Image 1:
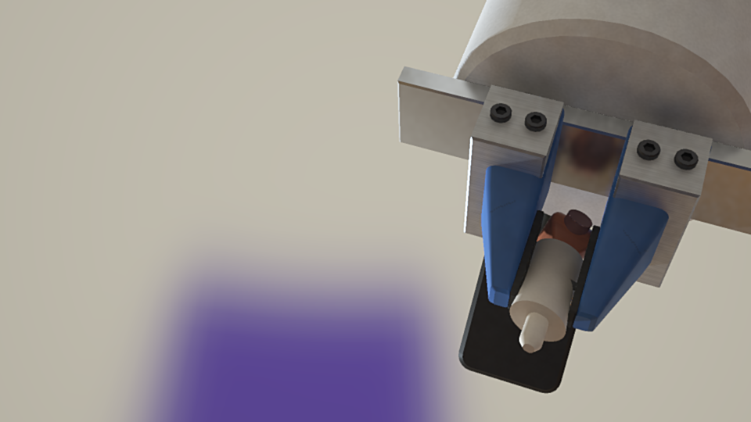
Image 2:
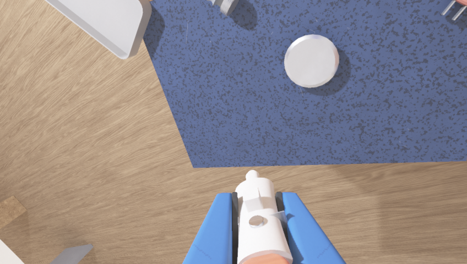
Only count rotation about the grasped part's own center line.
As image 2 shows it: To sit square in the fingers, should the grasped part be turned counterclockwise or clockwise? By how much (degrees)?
17° clockwise

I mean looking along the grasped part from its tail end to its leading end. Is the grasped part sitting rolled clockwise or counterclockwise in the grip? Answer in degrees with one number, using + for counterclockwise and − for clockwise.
+17
